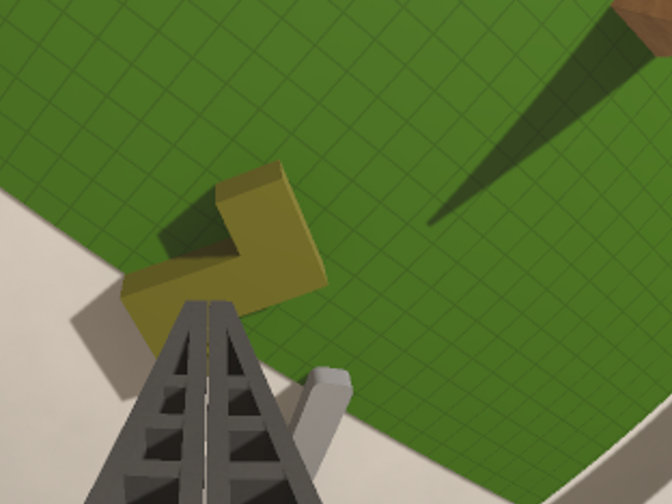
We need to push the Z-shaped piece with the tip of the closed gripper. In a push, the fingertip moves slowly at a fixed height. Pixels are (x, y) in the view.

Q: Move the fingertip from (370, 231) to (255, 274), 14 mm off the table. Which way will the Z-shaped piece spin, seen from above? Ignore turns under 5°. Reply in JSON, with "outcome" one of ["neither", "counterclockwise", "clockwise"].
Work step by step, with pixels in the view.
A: In the view, it goes mostly left.
The center of mass is at (223, 281). Projected to the push's height, it's at (223, 286).
The push's line passes through the center of mass.
Pushing left, through the center of mass, slides it with almost no turn.
Answer: {"outcome": "neither"}
